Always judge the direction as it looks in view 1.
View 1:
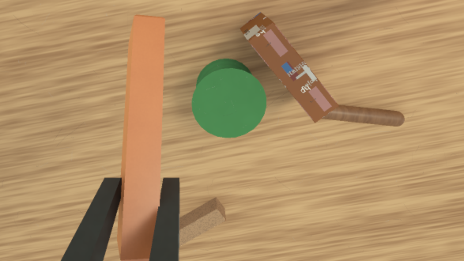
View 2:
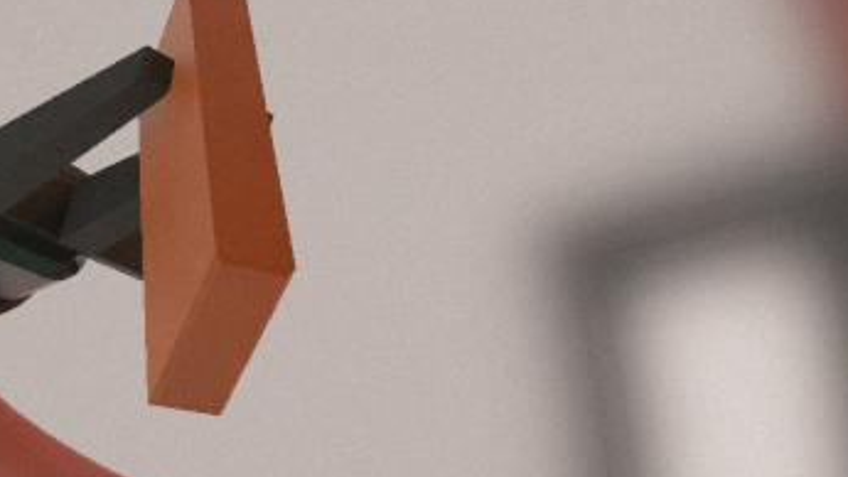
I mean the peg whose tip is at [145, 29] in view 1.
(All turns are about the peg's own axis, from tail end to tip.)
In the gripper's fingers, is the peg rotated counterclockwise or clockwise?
clockwise
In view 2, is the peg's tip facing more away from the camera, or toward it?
toward
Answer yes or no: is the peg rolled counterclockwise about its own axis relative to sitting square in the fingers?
no
